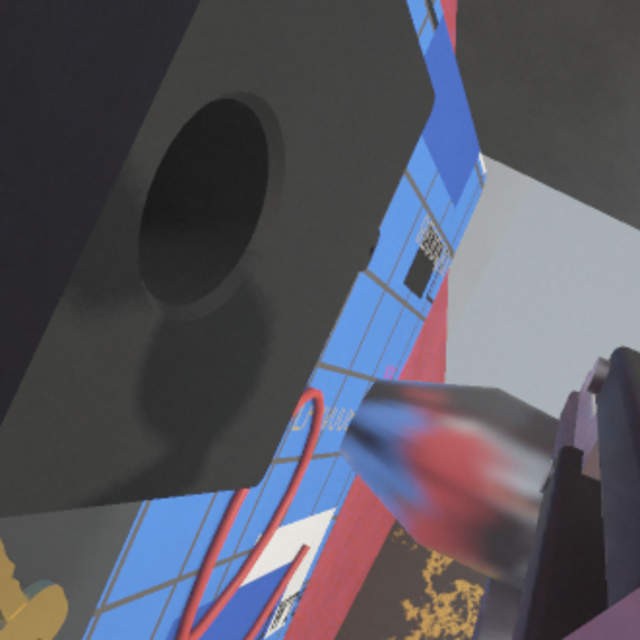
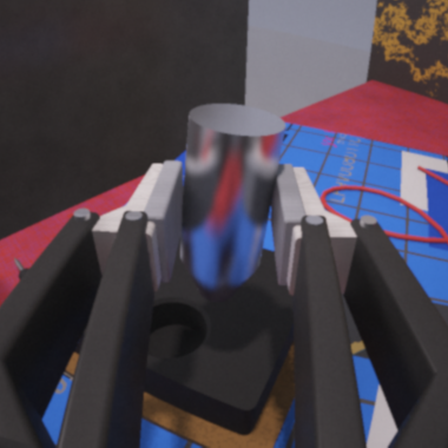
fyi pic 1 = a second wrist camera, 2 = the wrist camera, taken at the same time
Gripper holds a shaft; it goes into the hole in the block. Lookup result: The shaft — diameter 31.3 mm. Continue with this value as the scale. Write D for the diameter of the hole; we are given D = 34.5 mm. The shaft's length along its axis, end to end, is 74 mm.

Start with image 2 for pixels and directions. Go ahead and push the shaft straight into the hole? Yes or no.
No. Swing the shaft's tail end 6.3° to the left and 4.0° nearer to the camera, pivoting on its tip. Move the shaft 0.0217 m to the left and 0.0062 m further from the camera. Then guide it straight in.
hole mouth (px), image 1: [220, 212]
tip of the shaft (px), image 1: [359, 415]
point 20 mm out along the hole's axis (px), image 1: [337, 265]
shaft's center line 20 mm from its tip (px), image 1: [464, 467]
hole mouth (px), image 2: [171, 326]
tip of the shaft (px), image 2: [216, 289]
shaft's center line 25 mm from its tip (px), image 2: [221, 241]
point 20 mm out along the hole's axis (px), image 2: [166, 300]
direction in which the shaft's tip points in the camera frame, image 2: [-0.13, 0.90, 0.42]
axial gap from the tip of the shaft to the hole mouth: 0.0316 m
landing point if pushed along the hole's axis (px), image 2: [217, 333]
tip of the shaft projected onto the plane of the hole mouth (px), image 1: [184, 339]

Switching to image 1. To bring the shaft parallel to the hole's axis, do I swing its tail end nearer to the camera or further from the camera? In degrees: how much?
nearer, 6.7°
